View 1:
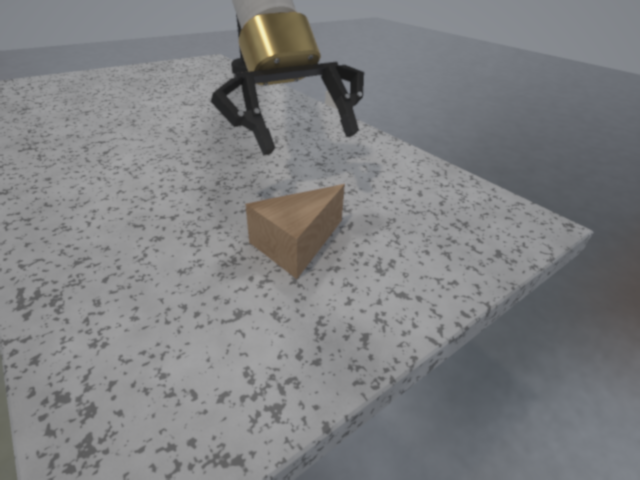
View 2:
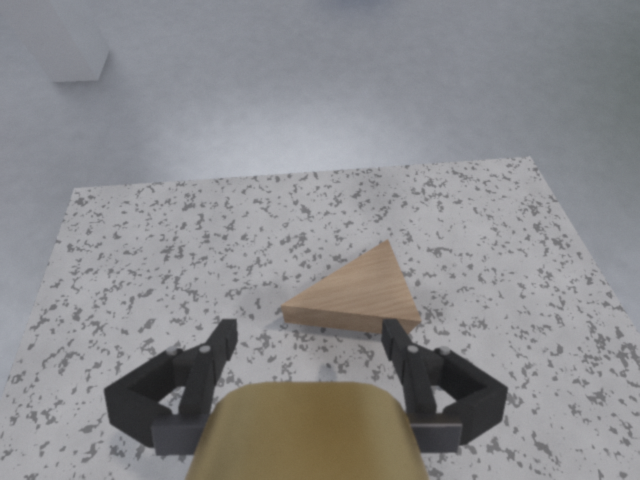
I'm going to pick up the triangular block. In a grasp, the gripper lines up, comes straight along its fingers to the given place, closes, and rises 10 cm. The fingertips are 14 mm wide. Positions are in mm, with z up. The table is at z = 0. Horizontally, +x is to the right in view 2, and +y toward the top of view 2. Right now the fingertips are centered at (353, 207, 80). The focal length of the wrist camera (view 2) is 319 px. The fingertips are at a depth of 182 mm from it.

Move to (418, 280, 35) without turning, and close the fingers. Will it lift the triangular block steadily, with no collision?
No.

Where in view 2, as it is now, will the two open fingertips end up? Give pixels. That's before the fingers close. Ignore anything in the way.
(341, 253) and (441, 254)

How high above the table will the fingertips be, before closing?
35 mm
